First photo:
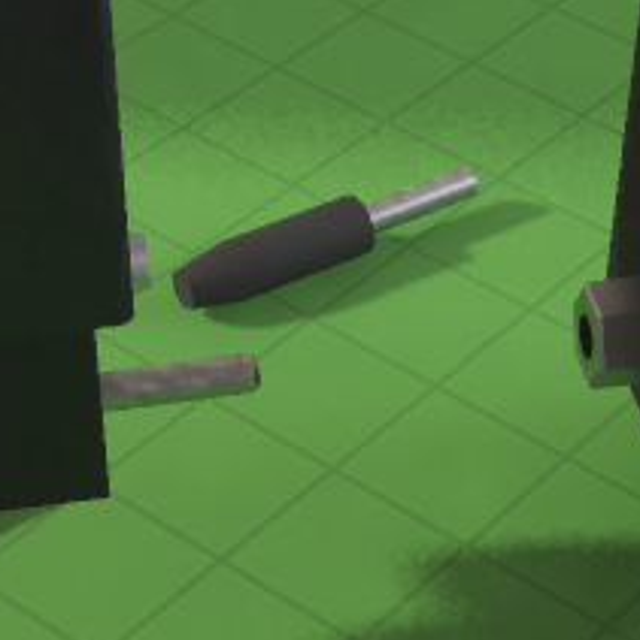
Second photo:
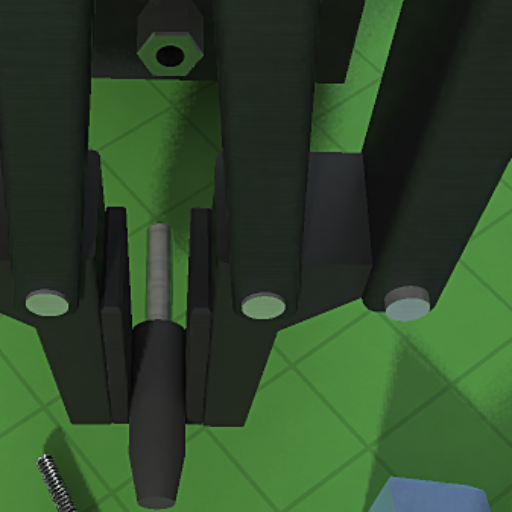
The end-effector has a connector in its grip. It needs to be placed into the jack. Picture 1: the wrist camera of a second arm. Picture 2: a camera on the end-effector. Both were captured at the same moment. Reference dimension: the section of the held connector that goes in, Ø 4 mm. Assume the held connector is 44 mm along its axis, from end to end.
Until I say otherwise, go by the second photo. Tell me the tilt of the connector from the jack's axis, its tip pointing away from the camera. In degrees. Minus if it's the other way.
-1
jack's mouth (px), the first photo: (586, 336)
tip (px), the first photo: (257, 371)
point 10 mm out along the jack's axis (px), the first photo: (492, 348)
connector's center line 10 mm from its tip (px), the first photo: (158, 384)
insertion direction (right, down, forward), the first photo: [0.97, -0.16, 0.20]
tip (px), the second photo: (160, 227)
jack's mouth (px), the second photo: (170, 56)
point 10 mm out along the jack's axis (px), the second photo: (169, 103)
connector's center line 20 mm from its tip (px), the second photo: (158, 345)
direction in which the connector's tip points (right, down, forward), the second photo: [0.01, -0.91, 0.41]
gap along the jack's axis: 34.0 mm
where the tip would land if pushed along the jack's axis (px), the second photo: (163, 57)
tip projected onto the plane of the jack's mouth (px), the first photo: (582, 332)
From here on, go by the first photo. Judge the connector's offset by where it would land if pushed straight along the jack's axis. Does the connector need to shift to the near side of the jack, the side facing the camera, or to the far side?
near
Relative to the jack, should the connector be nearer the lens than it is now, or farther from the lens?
Nearer
